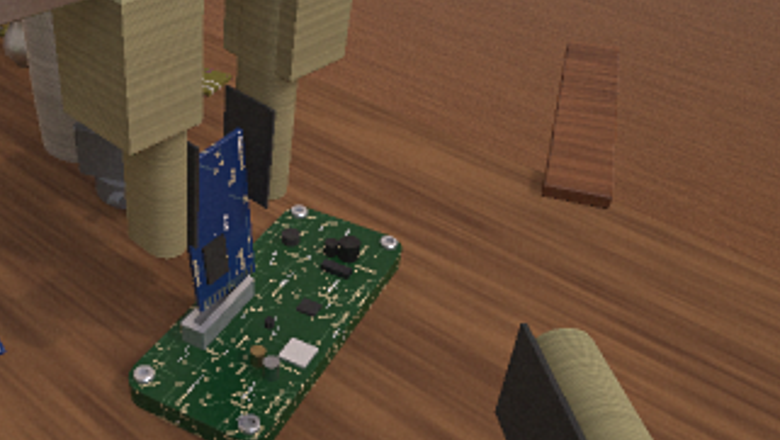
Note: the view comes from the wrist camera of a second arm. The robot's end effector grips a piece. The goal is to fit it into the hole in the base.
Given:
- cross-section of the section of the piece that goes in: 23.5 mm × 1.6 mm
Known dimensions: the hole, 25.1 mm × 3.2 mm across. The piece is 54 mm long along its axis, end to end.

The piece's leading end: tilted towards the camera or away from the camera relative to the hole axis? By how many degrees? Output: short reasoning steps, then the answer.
If it were straight, the piece would be seen about 49° from end-on
It's seen about 43° from end-on
Its upper end leans 49 - 43 = 6° towards the camera, so its leading end points away from the camera
=> away, 6 degrees
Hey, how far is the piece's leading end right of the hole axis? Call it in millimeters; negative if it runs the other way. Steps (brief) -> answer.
Leading end at (227, 291), hole at (218, 300)
Gap along the axis ≈ 3.6 mm
Pushed straight in, it lands at (227, 299)
Its miss has a component of 8.4 px right
Scale that way ≈ 3.2 px/mm
Offset = 8.4 / 3.2 = 2.6 mm
=> 2.6
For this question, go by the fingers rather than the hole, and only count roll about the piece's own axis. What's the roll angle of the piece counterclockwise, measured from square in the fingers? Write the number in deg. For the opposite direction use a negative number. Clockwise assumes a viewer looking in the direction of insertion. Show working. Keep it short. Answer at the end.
Across its leading end, its midline runs from (199, 312) to (253, 270)
Square in the fingers, that would run from (199, 312) to (253, 270)
So it's rolled about 0°
=> 0
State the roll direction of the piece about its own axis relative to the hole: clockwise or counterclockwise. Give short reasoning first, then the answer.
Across its leading end, its midline runs from (199, 312) to (253, 270)
Matched to the hole, that would run from (206, 316) to (246, 266)
So it's rolled about 14° clockwise
=> clockwise
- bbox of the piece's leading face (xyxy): [197, 269, 255, 313]
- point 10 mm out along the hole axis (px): (218, 275)
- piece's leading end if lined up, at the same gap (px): (218, 291)
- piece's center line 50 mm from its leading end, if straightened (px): (225, 150)
